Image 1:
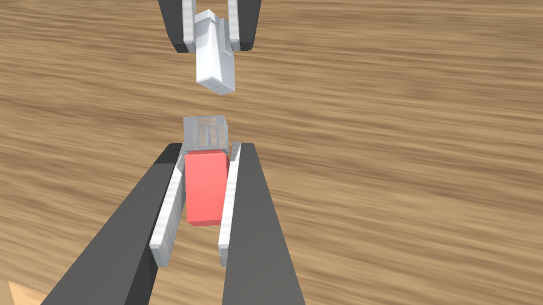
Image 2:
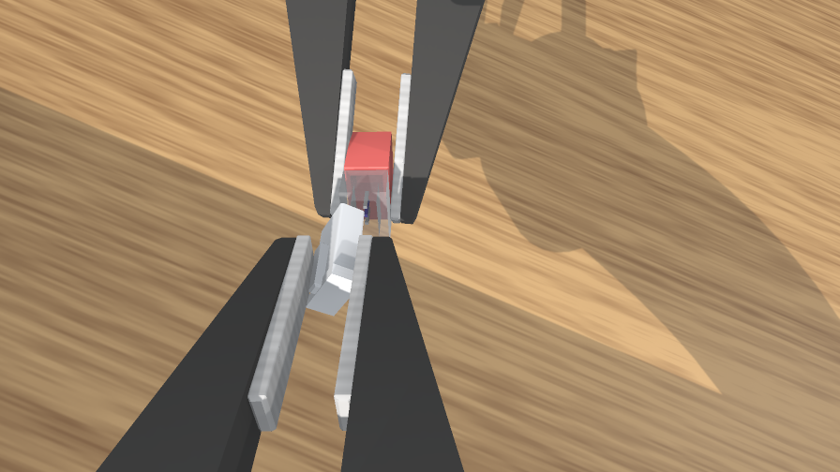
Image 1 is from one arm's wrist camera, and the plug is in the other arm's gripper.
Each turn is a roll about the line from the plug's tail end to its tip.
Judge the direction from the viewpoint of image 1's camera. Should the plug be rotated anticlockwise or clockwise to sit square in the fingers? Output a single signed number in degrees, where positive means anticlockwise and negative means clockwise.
-32
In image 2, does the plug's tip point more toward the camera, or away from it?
Away
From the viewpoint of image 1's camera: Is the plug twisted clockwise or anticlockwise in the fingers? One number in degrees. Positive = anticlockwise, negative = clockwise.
32
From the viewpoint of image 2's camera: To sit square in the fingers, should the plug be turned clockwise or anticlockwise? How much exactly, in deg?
Anticlockwise, 32 degrees
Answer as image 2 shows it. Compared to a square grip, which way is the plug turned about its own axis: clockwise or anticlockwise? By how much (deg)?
Clockwise, 32 degrees
